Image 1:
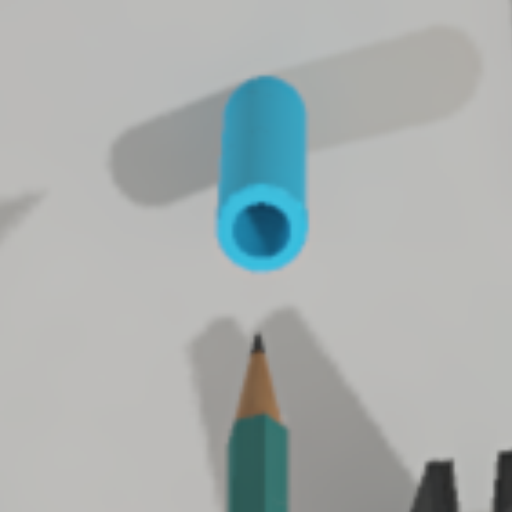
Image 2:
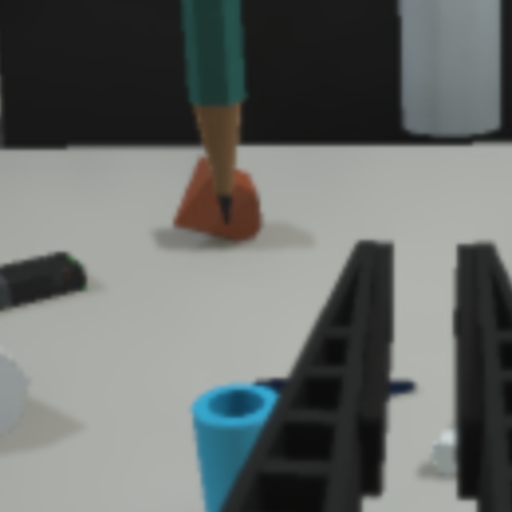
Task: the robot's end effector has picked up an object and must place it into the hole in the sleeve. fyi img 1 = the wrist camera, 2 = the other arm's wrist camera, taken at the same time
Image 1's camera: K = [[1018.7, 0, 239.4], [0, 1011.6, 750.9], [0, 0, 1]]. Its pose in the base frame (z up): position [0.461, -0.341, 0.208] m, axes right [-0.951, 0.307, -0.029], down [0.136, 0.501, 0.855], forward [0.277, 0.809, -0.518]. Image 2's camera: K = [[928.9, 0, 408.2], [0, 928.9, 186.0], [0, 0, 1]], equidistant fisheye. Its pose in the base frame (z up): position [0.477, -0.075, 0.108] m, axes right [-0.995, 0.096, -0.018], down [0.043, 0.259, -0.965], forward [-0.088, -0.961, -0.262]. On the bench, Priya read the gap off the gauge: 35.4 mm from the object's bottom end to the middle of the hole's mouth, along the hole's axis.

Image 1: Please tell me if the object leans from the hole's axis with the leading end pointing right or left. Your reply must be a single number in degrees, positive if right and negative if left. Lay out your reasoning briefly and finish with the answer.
Leading end at (258, 335)
30 mm back along its center line: (257, 470)
If it were straight, that would be at (254, 460)
The difference has a component of 3.9 px right
At about 6.51 px/mm, that's 3.9 / 6.51 = 0.6 mm
Its rear end leans asin(0.6 / 30) = 1° that way, so its leading end points left
Final answer: -1
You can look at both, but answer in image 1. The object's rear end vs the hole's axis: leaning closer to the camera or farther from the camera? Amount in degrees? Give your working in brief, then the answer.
Leading end at (258, 335)
30 mm back along its center line: (257, 470)
If it were straight, that would be at (254, 460)
The difference has a component of 10.1 px farther from the camera
At about 4.91 px/mm, that's 10.1 / 4.91 = 2.1 mm
Its rear end leans asin(2.1 / 30) = 4° that way, so its leading end points closer to the camera
Final answer: farther, 4°
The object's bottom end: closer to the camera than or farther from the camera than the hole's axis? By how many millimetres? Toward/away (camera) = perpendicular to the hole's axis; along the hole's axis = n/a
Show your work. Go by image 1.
Image 1: leading end at (258, 335), hole at (261, 231)
Image 2: leading end at (227, 222), hole at (236, 403)
Let g be the gap along the axis, d the offset away from image 1's camera, and s the offset to the right in image 1
s ≈ -0.1 mm
In image 1 it looks 15.7 mm out along the axis: 0.52 g + 0.85 d = 15.7
In image 2 it looks 32.6 mm out along the axis: 0.88 g - 0.42 d - 0.2 s = 32.6
Solving: g = 35.5 mm, d = -3.2 mm
Final answer: closer, 3.2 mm
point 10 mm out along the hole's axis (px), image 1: (260, 263)
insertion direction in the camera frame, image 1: [0.03, -0.85, 0.52]
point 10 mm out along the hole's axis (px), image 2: (231, 356)
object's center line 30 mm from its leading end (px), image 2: (214, 60)
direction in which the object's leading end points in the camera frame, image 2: [0.01, 0.94, 0.33]
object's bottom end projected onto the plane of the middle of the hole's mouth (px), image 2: (242, 395)
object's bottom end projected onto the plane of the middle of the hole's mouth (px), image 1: (261, 214)
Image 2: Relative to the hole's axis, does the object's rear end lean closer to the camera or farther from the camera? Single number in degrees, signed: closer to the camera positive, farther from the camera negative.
4
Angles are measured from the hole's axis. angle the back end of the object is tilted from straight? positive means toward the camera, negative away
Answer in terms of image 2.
+4°
